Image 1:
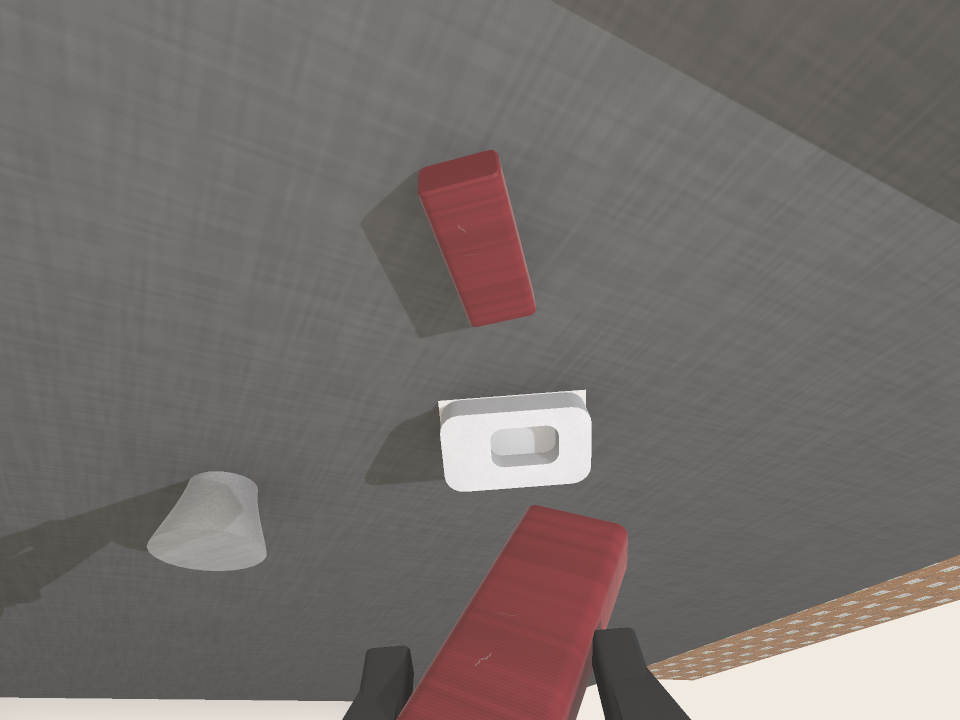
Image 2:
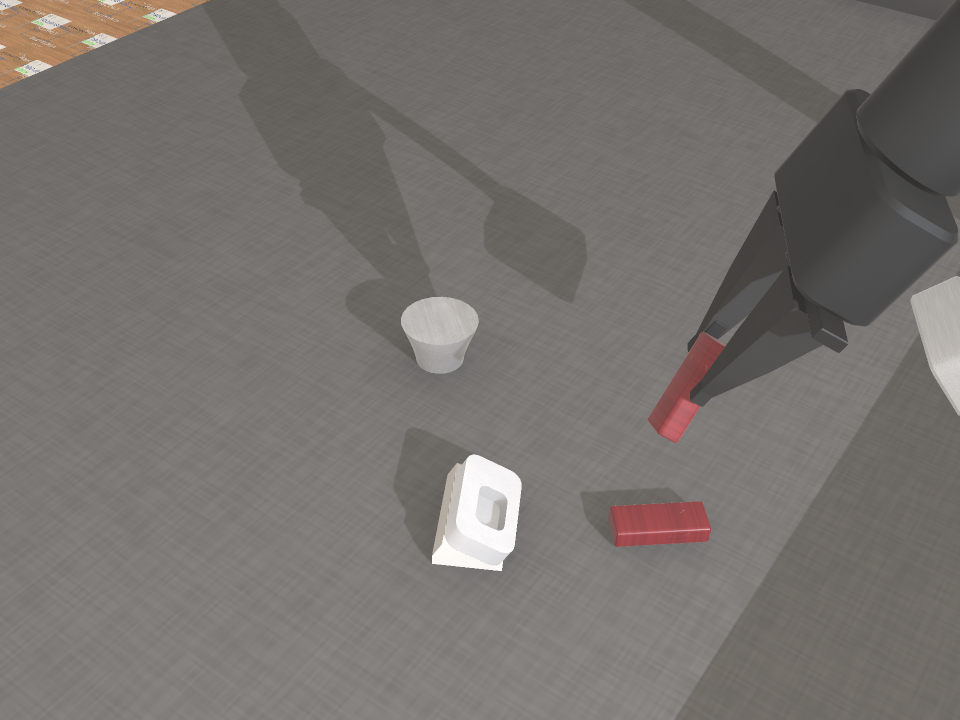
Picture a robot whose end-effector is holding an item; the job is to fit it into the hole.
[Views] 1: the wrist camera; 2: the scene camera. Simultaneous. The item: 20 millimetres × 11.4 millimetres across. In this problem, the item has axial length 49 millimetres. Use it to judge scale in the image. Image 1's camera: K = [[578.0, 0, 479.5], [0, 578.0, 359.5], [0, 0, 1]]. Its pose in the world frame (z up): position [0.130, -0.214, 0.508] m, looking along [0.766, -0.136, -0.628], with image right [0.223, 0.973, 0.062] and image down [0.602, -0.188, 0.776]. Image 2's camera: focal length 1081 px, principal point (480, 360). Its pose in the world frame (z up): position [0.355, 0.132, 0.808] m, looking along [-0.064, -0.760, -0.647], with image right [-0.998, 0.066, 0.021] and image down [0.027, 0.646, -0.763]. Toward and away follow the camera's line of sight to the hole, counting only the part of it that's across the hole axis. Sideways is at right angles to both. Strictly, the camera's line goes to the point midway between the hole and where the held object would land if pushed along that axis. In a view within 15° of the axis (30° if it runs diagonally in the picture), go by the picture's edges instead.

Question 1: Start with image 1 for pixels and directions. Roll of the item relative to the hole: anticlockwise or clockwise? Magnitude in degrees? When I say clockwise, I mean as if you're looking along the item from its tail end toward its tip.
anticlockwise, 0.2°

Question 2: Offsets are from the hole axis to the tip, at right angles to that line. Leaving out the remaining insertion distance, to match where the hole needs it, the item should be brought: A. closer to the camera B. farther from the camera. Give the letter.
B

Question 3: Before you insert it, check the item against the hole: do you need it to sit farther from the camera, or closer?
Farther

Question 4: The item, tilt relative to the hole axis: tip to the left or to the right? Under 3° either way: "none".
right
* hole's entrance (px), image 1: (524, 446)
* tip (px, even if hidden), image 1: (576, 535)
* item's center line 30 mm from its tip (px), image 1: (518, 658)
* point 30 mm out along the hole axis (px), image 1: (534, 496)
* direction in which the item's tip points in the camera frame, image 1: [0.43, -0.37, 0.82]
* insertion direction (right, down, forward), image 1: [-0.03, -0.40, 0.92]
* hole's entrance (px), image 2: (491, 507)
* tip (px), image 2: (661, 431)
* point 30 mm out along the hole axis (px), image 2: (521, 473)
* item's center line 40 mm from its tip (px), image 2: (708, 357)
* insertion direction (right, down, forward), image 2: [-0.48, 0.63, 0.61]
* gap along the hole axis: 92.8 mm
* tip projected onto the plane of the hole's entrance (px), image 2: (555, 539)
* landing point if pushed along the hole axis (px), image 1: (525, 352)
